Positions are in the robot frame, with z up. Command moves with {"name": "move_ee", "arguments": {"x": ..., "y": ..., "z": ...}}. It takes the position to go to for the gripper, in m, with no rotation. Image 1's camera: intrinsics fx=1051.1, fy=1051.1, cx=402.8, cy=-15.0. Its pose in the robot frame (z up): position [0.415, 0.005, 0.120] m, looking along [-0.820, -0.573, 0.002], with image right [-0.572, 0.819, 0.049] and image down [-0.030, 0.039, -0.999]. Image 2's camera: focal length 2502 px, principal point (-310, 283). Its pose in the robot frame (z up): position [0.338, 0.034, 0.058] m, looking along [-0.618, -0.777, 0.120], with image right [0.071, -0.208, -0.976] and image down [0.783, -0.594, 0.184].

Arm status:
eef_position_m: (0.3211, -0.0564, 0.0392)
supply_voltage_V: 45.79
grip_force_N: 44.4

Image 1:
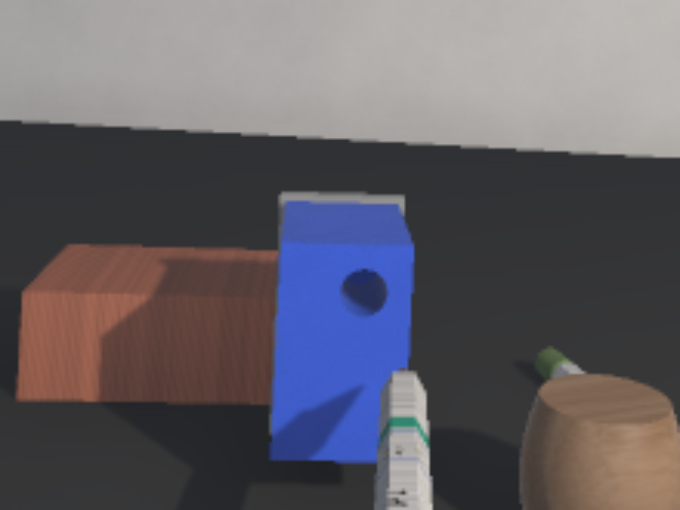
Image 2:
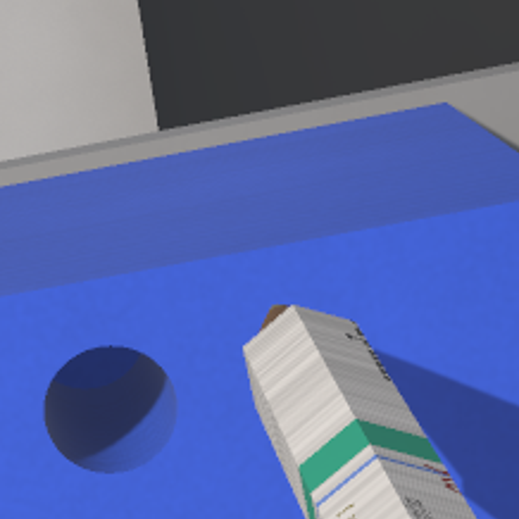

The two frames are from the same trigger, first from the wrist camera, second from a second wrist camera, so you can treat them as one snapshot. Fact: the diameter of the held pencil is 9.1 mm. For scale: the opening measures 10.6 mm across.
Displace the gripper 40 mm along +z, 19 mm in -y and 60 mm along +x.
{"name": "move_ee", "arguments": {"x": 0.3811, "y": -0.0754, "z": 0.0792}}
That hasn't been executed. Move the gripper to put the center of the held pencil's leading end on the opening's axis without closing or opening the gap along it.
{"name": "move_ee", "arguments": {"x": 0.3266, "y": -0.0630, "z": 0.0522}}
